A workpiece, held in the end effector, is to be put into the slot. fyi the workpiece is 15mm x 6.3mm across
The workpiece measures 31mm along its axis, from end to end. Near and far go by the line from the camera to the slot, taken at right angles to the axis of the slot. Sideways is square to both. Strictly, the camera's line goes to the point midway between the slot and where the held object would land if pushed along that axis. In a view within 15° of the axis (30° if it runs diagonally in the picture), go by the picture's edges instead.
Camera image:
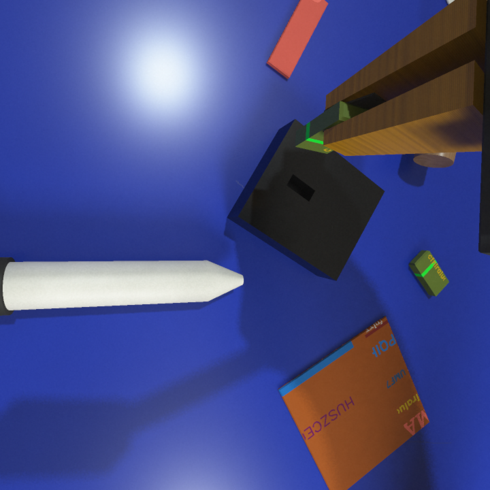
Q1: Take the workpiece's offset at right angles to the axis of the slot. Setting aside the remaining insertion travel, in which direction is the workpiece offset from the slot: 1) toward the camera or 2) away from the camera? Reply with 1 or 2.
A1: 1

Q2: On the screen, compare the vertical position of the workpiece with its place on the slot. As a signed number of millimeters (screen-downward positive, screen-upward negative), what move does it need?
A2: +18.0 mm

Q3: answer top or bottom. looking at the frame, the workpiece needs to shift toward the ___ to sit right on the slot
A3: bottom

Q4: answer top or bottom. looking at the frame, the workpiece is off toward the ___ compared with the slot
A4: top

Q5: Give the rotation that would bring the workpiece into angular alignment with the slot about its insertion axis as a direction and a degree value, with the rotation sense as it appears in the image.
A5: clockwise 25 deg

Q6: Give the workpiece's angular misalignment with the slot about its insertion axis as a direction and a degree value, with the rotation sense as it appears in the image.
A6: anticlockwise 25 deg
